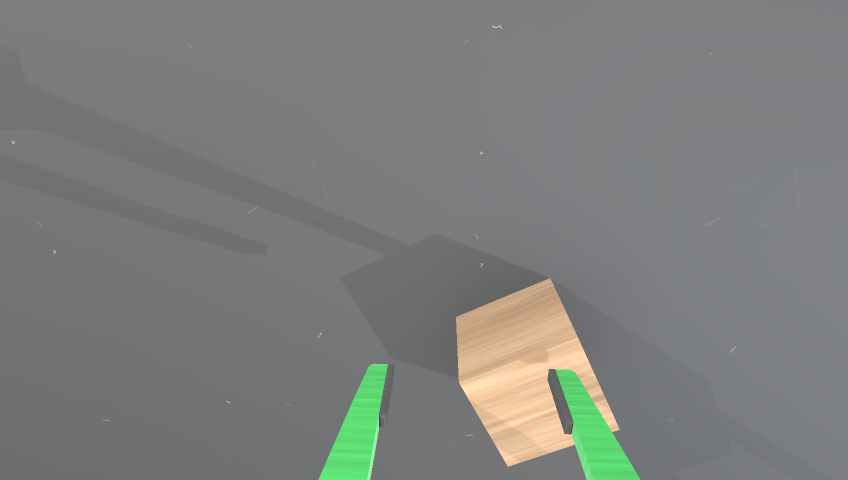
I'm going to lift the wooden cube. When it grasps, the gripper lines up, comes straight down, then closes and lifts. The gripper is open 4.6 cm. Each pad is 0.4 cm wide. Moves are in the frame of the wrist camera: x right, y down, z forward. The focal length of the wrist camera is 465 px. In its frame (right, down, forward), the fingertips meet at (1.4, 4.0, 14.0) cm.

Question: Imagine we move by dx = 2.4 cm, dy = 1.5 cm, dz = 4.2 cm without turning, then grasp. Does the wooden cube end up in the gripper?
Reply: No
